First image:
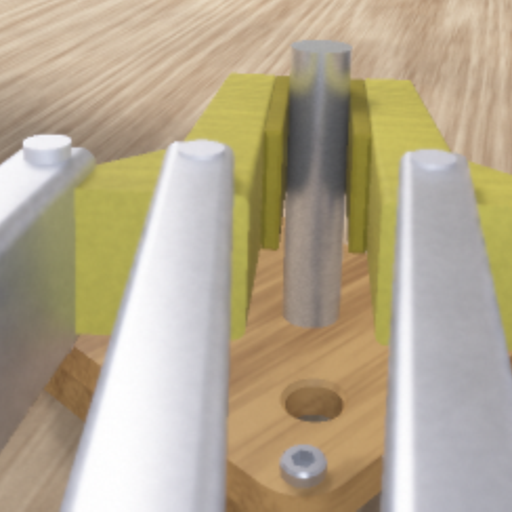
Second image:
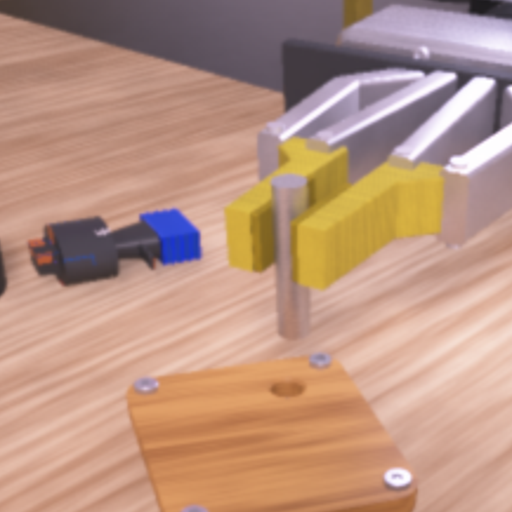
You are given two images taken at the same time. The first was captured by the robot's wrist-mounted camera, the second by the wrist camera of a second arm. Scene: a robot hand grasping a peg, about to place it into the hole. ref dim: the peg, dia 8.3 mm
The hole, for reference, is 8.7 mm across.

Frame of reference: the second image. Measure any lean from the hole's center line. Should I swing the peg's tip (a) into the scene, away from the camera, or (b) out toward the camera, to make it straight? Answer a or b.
b
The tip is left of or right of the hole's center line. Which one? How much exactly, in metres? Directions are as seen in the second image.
right, 0.0019 m
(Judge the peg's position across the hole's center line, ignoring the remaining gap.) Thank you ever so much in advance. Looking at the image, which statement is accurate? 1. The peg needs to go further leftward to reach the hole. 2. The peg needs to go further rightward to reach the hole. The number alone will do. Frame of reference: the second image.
1
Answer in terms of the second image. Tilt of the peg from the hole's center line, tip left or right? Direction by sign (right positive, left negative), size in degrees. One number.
+2
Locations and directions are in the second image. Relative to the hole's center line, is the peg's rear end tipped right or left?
left
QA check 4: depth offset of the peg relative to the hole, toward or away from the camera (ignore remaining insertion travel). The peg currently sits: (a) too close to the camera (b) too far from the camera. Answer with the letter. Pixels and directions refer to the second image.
b
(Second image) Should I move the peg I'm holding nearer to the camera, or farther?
I should move it nearer.
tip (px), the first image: (310, 313)
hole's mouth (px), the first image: (314, 399)
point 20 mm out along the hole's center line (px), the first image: (318, 275)
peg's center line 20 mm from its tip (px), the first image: (316, 178)
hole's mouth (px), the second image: (286, 387)
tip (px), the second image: (294, 331)
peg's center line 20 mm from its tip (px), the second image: (291, 257)
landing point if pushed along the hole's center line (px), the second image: (294, 384)
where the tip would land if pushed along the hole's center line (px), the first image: (308, 408)
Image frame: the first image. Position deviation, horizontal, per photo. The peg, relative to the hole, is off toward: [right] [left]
Left
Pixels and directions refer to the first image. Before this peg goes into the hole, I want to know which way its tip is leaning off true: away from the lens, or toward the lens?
Toward the lens
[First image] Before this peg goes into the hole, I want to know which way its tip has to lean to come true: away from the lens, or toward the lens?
Away from the lens
